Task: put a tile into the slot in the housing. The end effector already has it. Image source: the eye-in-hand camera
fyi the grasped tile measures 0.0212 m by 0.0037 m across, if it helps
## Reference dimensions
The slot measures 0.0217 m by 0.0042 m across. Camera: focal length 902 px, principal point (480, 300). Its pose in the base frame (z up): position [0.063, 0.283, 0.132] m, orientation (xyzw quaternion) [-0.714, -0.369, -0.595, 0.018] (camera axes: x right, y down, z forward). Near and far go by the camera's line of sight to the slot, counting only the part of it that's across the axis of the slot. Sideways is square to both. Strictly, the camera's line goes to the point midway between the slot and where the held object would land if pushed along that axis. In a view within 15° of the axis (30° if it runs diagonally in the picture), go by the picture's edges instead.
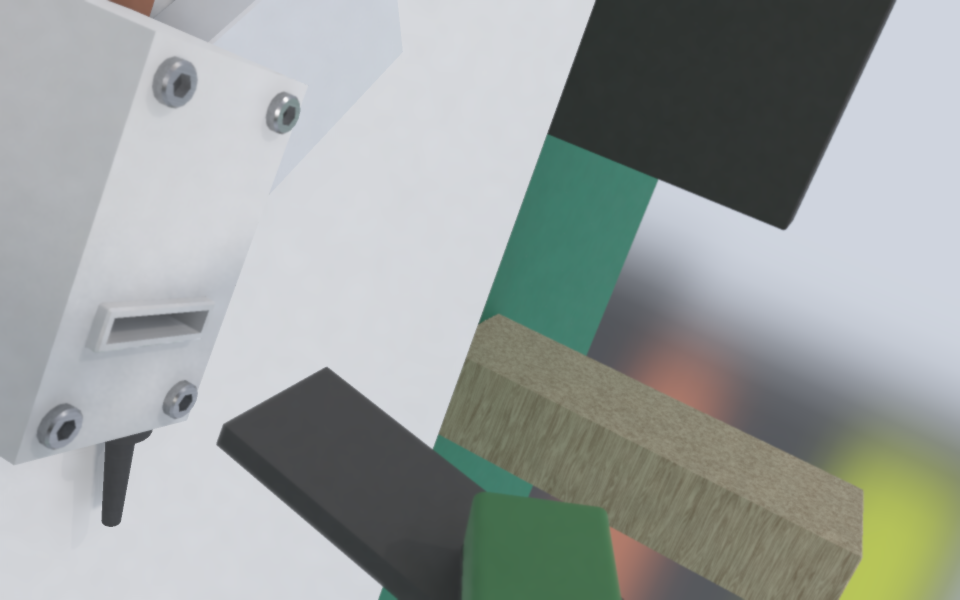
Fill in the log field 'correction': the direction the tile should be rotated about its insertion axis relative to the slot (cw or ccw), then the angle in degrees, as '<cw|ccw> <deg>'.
cw 17

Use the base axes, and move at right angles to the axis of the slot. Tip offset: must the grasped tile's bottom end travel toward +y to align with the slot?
yes

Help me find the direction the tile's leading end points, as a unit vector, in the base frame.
[-0.11, 0.13, -0.99]

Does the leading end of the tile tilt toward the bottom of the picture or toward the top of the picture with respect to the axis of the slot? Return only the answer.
up

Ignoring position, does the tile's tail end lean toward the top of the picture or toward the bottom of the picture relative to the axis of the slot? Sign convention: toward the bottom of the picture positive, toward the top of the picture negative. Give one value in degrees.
9

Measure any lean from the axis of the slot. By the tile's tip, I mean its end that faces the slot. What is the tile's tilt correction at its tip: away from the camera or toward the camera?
The tip needs 4° away from the camera.

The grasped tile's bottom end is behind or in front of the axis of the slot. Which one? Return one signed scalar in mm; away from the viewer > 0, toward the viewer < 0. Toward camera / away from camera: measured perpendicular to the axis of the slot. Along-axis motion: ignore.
-7

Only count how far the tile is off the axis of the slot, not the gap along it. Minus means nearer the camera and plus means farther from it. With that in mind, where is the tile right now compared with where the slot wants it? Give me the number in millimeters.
-7 mm

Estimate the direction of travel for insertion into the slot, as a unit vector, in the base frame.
[0.00, 0.00, -1.00]

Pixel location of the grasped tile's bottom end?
(274, 402)

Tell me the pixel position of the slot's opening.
(161, 326)

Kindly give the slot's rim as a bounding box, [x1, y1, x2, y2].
[105, 310, 209, 344]

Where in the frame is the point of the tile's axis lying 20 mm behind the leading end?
(384, 492)

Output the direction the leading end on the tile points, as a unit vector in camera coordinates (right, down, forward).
[-0.79, -0.56, 0.26]

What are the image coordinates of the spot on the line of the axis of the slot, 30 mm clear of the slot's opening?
(318, 414)

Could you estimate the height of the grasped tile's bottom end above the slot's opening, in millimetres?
26 mm

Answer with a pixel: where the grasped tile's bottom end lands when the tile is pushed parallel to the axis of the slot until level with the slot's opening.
(130, 321)

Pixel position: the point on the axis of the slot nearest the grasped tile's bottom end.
(298, 402)
